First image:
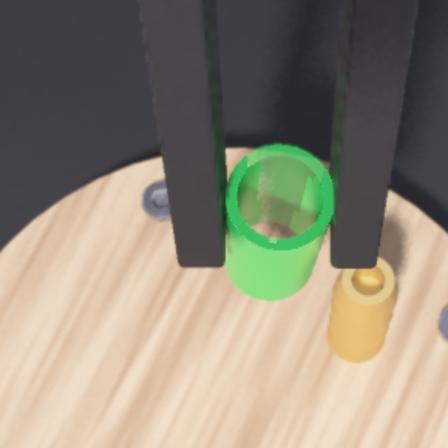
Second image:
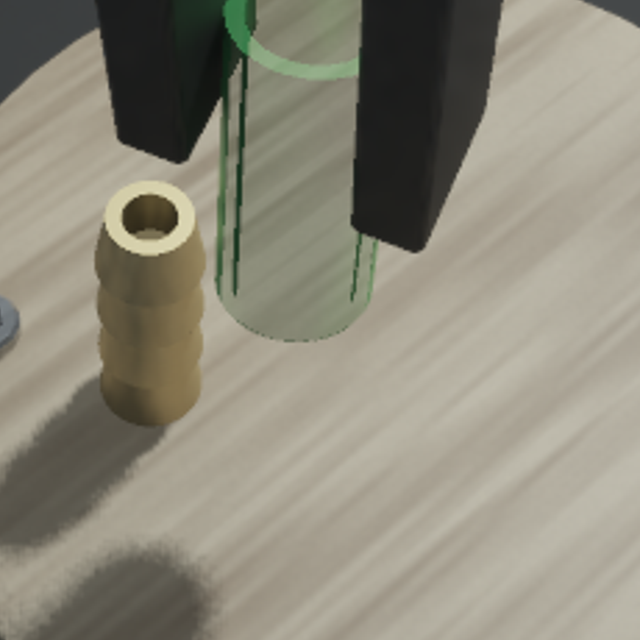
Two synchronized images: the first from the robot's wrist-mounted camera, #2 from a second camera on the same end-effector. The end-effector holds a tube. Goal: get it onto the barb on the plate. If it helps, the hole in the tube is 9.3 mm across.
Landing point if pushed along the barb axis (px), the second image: (292, 299)
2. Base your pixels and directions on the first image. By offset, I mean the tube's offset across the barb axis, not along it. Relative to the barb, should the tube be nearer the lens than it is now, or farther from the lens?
Nearer
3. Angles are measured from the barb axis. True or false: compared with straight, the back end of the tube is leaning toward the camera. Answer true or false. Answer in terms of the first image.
true
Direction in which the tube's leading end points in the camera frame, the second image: [-0.10, 0.66, 0.75]
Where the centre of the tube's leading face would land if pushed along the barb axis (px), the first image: (269, 262)
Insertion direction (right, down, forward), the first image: [-0.05, 0.32, 0.95]
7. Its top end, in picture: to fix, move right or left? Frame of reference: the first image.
left
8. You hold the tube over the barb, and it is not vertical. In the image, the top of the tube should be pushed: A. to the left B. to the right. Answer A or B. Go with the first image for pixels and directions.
A
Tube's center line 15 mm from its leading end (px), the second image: (305, 145)
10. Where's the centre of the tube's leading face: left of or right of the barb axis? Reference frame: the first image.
Left
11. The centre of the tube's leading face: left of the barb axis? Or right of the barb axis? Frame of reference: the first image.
Left
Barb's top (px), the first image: (368, 279)
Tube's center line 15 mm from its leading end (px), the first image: (275, 226)
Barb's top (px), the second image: (149, 217)
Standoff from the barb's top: 2.3 mm
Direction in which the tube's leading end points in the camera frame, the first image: [-0.10, 0.21, 0.97]
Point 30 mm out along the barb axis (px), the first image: (388, 189)
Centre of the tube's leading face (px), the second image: (294, 282)
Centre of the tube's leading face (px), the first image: (269, 256)
